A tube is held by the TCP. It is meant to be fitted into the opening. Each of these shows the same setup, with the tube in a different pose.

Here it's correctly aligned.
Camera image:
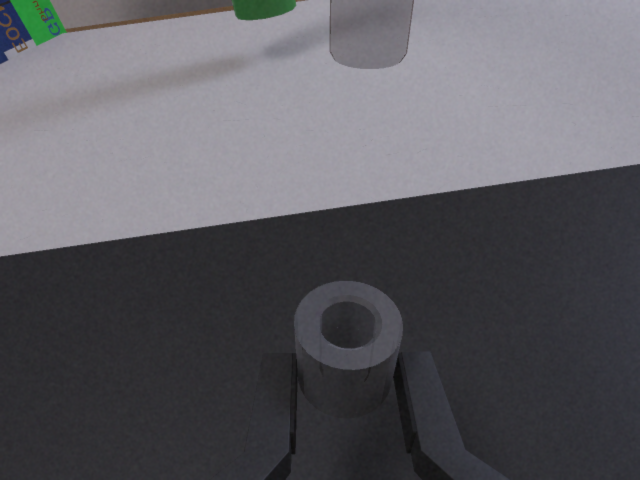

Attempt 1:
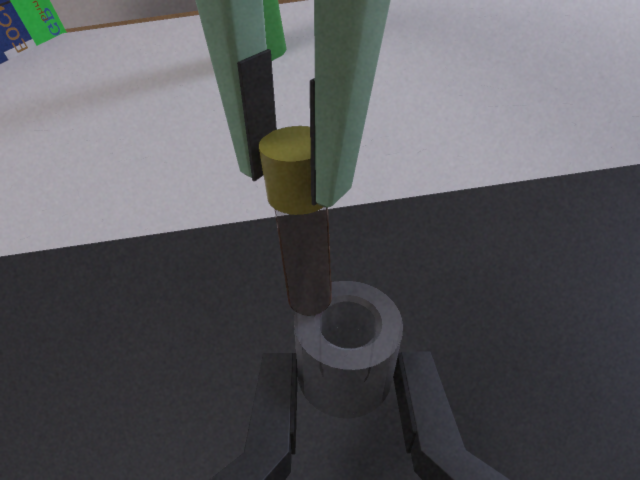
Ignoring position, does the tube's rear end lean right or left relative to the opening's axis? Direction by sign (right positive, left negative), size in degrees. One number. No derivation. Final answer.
-2.7
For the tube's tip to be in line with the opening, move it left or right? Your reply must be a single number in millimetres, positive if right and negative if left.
10.3
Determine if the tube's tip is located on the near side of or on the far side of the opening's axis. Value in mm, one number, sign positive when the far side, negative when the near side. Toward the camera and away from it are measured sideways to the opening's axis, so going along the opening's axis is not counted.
6.3
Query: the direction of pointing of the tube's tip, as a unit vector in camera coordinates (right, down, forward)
[0.05, 0.75, 0.66]
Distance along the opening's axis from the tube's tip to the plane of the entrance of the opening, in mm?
0.4 mm

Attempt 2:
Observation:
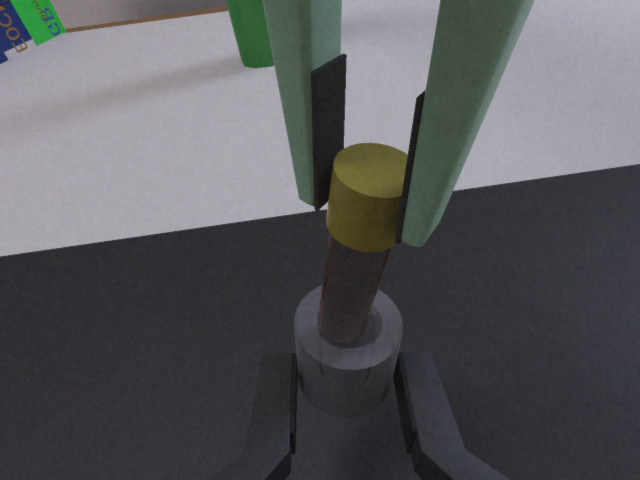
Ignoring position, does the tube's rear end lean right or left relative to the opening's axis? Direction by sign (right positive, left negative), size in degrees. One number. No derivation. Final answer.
5.5
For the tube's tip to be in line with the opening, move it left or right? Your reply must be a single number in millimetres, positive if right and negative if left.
1.8
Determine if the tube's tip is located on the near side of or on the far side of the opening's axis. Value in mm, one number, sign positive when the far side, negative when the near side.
-4.6
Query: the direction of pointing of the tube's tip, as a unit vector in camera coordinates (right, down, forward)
[-0.08, 0.68, 0.73]
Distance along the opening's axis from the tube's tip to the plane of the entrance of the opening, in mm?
4.7 mm

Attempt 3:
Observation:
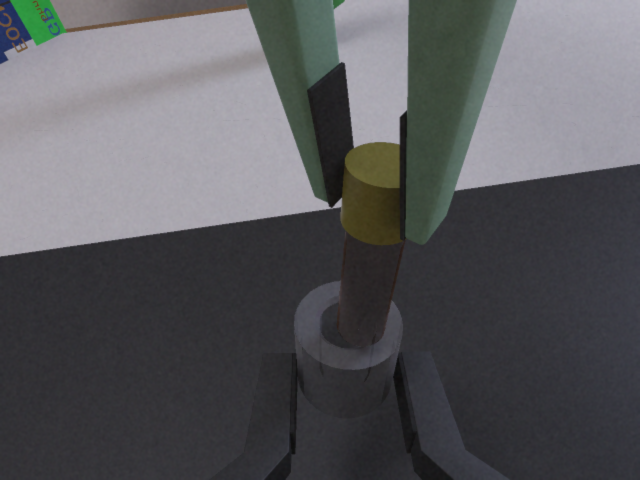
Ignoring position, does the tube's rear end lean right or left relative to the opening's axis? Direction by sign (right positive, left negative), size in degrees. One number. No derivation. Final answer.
1.8
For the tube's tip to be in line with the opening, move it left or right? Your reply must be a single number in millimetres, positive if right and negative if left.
-3.2
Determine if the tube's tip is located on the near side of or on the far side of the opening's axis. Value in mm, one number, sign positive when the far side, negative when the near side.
-3.9
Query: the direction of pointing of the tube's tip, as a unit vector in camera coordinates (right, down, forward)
[-0.02, 0.74, 0.68]
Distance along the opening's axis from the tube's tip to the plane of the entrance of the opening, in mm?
3.0 mm

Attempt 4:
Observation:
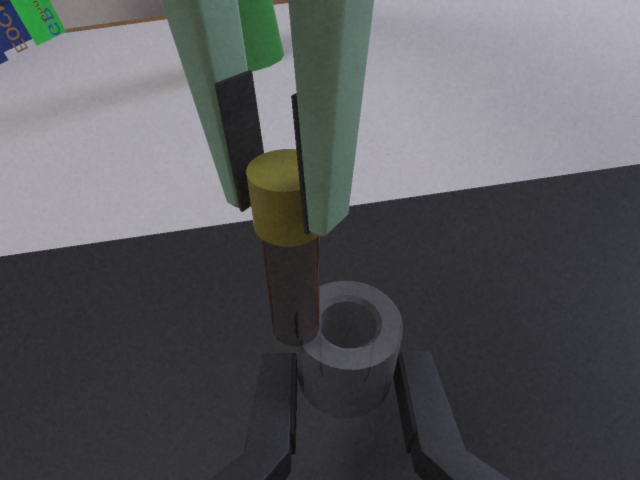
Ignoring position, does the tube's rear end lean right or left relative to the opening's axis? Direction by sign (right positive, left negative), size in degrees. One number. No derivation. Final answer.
0.0
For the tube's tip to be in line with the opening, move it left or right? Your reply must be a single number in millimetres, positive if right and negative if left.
13.5
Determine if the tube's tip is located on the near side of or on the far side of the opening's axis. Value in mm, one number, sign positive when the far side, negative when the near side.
-2.6
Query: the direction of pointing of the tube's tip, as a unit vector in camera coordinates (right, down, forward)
[0.01, 0.75, 0.66]
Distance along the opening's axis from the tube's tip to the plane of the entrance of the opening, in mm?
0.1 mm
